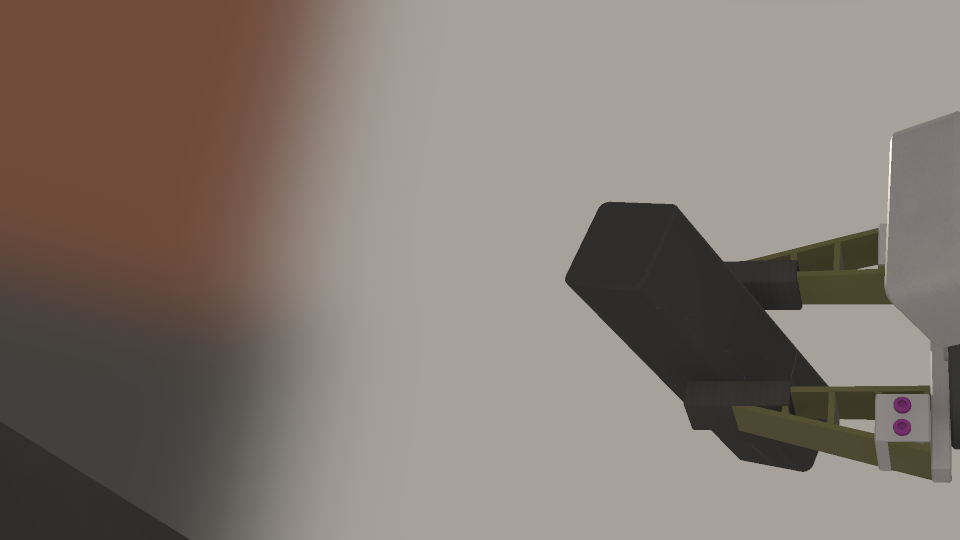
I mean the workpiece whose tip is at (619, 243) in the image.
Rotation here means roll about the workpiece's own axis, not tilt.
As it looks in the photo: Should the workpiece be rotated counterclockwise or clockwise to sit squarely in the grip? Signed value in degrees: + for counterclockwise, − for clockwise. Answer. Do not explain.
+18.3

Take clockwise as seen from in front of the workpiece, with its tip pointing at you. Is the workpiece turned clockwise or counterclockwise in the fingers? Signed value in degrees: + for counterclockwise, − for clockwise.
-18.3

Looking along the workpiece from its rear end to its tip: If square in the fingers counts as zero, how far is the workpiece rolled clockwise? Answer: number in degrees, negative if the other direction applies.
-18.3
